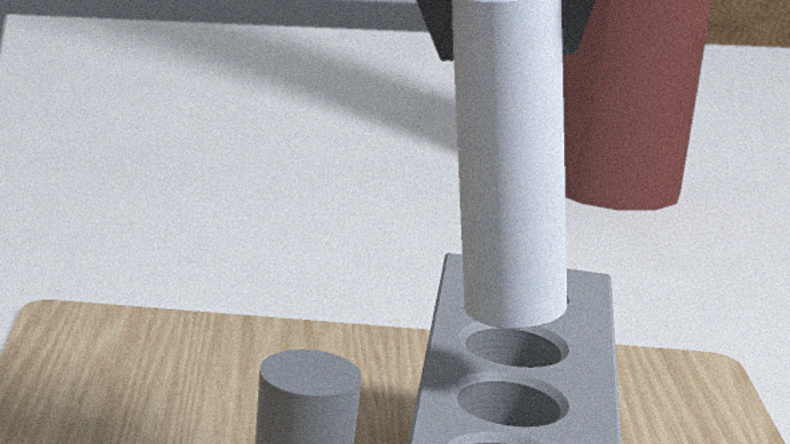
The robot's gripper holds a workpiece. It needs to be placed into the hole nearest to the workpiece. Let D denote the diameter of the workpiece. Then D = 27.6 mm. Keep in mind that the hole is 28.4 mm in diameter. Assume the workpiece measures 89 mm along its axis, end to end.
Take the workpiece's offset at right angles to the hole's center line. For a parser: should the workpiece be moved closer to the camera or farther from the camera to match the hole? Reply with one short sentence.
It should be moved closer to the camera.
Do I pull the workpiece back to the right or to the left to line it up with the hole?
right
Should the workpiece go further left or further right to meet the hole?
right
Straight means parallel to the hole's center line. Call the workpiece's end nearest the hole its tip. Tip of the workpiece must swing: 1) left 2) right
1
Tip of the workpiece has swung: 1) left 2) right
2
